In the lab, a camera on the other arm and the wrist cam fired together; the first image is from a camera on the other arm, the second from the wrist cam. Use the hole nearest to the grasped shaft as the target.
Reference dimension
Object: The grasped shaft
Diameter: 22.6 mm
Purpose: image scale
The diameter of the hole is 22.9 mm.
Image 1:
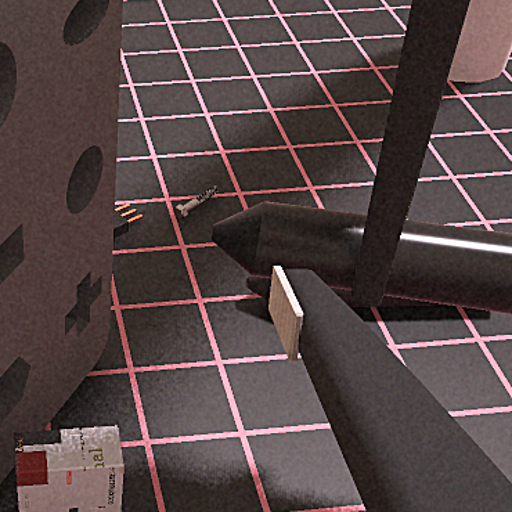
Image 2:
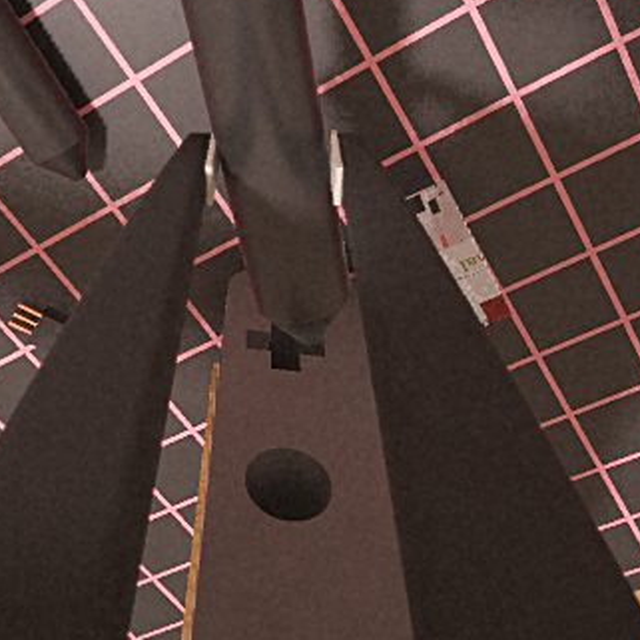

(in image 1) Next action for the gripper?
Tilt the grasped shaft's back end 12 degrees down in the image and 13 degrees towards the camera, pivoting on its tip. Move the grasped shaft 1.8 mm up in the image and 2.4 mm towards the camera. Then slide it straight in.
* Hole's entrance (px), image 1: x=85, y=180
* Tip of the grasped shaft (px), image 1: x=212, y=232
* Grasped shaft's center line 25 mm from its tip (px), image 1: x=297, y=244
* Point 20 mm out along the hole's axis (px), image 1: x=140, y=199
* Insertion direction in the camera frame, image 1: [-0.84, -0.36, 0.40]
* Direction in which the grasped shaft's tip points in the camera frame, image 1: [-0.97, -0.16, 0.21]
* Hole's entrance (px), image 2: x=288, y=482
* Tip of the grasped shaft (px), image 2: x=311, y=338
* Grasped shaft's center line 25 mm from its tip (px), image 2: x=293, y=250
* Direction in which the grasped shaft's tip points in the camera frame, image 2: [0.20, 0.89, 0.41]
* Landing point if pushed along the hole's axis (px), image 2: x=285, y=473
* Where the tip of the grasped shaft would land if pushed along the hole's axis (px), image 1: x=85, y=186
